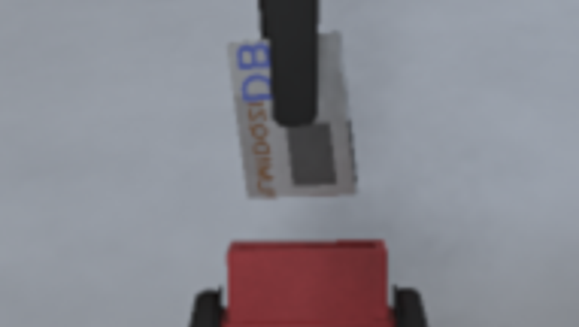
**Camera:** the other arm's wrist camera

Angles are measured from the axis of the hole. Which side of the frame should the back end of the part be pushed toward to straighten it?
Right
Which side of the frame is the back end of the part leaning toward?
Left
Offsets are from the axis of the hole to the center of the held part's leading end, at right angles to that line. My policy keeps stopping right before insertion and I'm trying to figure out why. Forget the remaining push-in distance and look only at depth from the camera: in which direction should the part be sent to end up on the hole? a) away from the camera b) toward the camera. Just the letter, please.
b
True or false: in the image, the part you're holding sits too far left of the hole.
True
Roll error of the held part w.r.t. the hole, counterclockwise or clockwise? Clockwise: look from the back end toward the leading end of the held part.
clockwise
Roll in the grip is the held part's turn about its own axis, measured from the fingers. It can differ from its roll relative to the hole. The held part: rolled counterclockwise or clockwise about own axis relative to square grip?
clockwise
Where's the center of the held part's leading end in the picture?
[301, 195]
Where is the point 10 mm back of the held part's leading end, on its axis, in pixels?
[296, 147]
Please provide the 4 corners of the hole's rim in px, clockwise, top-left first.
[240, 243], [374, 241], [375, 247], [238, 249]
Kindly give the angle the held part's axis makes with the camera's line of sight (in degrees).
77.8 degrees
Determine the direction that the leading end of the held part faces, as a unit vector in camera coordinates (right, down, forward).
[0.12, 0.97, 0.23]
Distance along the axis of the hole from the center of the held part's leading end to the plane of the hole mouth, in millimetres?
7.1 mm
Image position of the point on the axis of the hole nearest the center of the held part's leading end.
[306, 209]
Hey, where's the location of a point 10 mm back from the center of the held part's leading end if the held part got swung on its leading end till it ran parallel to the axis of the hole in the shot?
[301, 147]
